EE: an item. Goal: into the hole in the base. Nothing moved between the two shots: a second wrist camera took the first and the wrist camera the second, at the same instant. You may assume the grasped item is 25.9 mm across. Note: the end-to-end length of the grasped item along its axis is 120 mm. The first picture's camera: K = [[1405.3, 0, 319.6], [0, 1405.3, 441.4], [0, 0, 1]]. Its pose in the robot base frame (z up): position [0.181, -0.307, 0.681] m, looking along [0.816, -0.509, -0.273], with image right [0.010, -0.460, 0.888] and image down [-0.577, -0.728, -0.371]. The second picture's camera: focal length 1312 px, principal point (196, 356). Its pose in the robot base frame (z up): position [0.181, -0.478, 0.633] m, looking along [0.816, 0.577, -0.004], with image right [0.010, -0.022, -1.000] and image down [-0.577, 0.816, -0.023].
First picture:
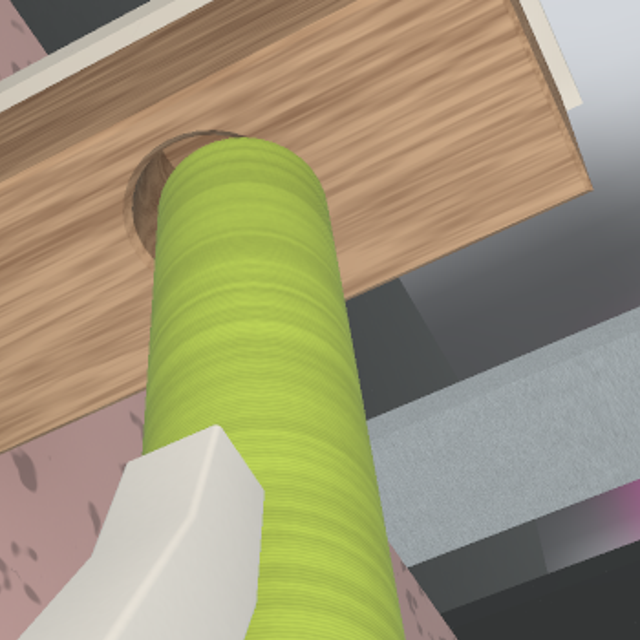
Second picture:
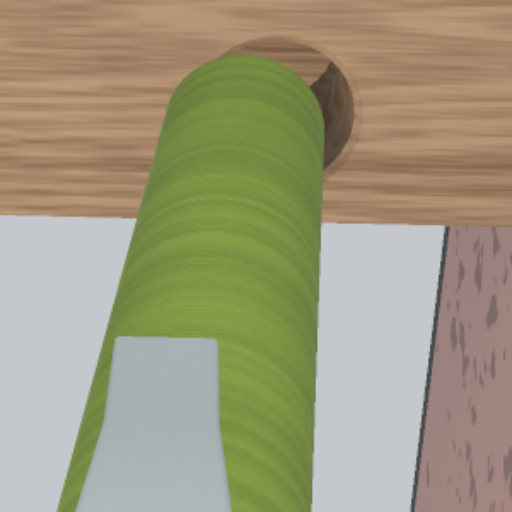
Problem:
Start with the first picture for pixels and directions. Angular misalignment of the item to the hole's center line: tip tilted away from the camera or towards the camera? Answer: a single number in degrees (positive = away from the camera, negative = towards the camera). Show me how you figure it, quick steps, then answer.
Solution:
If it were straight, the item would be seen about 26° from end-on
It's seen about 24° from end-on
Its tail end leans 26 - 24 = 2° towards the camera, so its tip points away from the camera
Final answer: 2

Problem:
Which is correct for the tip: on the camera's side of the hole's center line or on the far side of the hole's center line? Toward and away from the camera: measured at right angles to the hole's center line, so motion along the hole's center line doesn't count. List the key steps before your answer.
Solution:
The first picture: tip at (243, 213), hole at (215, 217)
The second picture: tip at (244, 126), hole at (275, 119)
Let g be the gap along the axis, d the offset away from the first picture's camera, and s the offset to the right in the first picture
s ≈ 4.2 mm
In the first picture it looks -1.3 mm out along the axis: 0.45 g + 0.89 d - 0.02 s = -1.3
In the second picture it looks 0.6 mm out along the axis: 0.43 g - 0.64 d - 0.64 s = 0.6
Solving: g = 3.2 mm, d = -3.0 mm
Final answer: Camera's side

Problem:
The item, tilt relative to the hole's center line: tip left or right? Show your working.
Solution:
Tip at (243, 213)
50 mm back along its center line: (252, 381)
If it were straight, that would be at (221, 392)
The difference has a component of 29.3 px right
At about 8.11 px/mm, that's 29.3 / 8.11 = 3.6 mm
Its tail end leans asin(3.6 / 50) = 4° that way, so its tip points left
Final answer: Left
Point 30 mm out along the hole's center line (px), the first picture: (199, 313)
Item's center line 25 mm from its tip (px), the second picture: (233, 198)
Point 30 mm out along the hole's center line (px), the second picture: (283, 207)
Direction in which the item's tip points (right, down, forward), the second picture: [0.09, -0.57, 0.82]
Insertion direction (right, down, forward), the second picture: [0.01, -0.58, 0.82]
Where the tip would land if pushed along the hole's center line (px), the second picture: (244, 117)
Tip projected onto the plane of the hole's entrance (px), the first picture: (244, 204)
